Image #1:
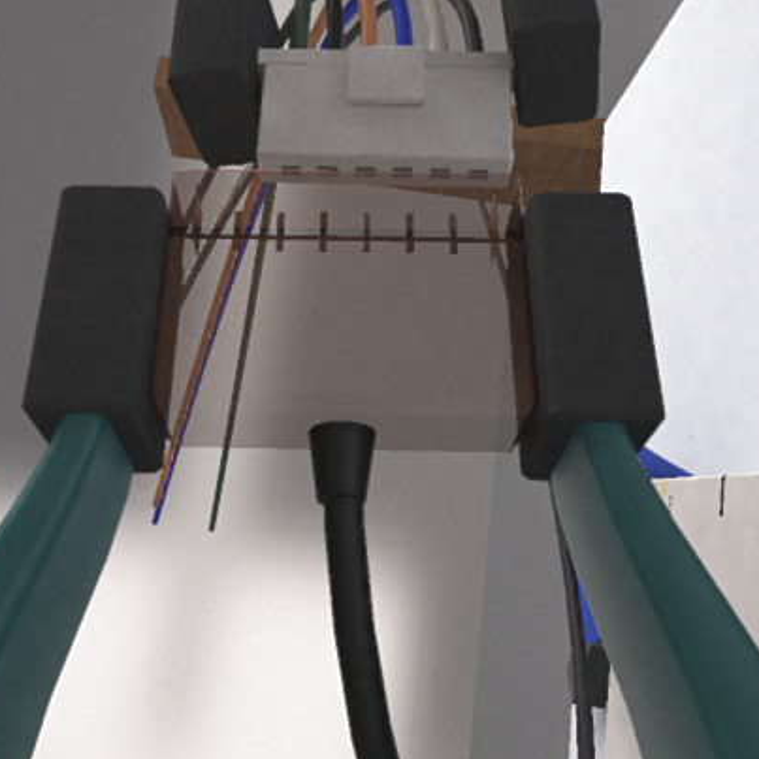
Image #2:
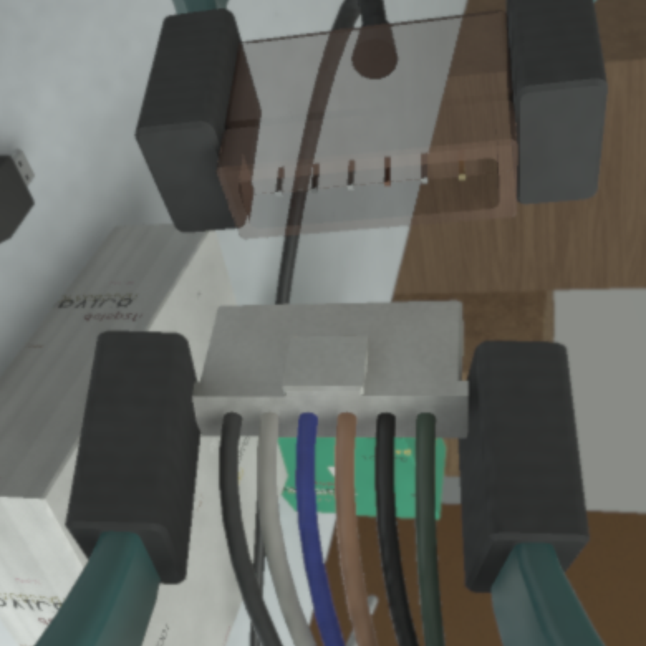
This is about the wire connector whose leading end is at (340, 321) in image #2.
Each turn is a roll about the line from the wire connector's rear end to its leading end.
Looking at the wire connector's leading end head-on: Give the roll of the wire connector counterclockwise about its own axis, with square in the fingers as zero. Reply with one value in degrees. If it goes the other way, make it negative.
-8
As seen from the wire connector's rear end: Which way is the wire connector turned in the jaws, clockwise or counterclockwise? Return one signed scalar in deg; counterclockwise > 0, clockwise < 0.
8
